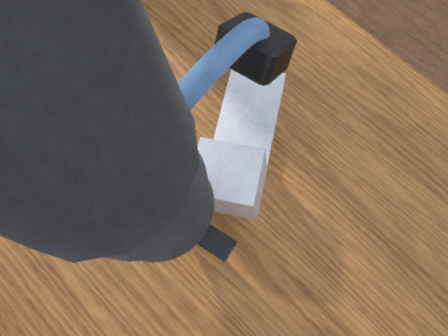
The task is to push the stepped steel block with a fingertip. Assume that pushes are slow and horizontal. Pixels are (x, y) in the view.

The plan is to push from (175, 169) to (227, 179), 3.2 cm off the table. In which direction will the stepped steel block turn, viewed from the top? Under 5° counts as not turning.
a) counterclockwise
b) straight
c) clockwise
a
